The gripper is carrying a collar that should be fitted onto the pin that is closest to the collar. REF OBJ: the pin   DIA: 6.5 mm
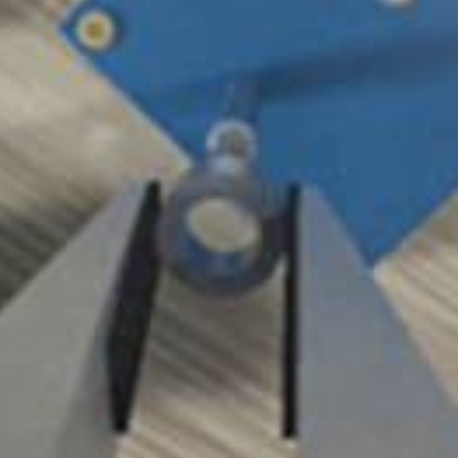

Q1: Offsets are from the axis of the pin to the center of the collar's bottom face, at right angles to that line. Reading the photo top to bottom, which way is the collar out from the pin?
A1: Toward the bottom

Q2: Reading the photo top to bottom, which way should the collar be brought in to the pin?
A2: Toward the top

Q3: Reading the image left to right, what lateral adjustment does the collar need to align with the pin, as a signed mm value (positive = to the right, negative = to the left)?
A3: +0.9 mm

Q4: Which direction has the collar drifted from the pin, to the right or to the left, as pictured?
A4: It has drifted to the left.

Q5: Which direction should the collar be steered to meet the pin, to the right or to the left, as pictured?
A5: It should be steered to the right.
